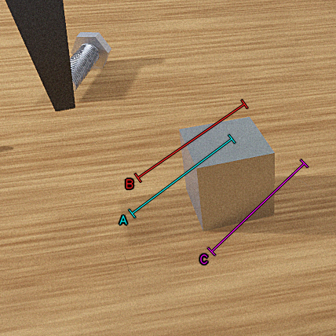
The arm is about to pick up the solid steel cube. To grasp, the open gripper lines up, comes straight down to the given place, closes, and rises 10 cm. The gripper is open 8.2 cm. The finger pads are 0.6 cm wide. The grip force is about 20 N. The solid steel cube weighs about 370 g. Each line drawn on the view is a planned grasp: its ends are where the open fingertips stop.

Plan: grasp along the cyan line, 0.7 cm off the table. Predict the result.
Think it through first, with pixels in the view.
Open fingertips: (132, 213) and (231, 138)
Way in: clear.
The fingers overlap it by 2.9 cm from their tips.
They meet a corner or a slope.
That's too steep for friction to hold.
Answer: It slips out as the fingers close.
